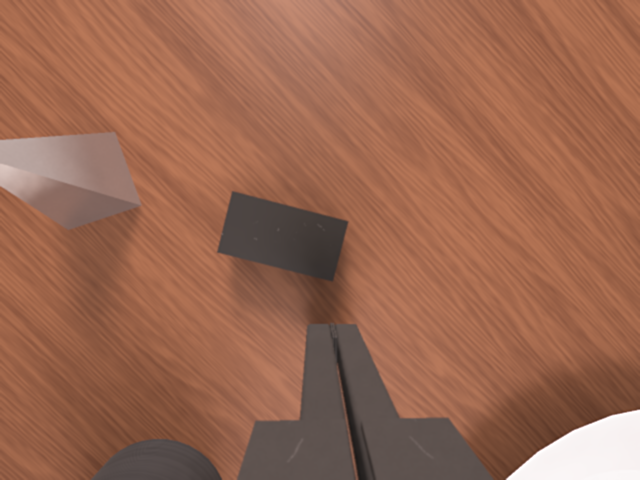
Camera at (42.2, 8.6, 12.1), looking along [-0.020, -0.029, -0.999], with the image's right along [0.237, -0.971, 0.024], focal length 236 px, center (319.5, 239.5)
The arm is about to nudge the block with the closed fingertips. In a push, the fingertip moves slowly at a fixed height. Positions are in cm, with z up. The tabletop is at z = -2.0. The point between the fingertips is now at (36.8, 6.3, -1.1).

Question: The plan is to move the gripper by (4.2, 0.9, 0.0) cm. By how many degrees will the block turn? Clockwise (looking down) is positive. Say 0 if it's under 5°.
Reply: -21
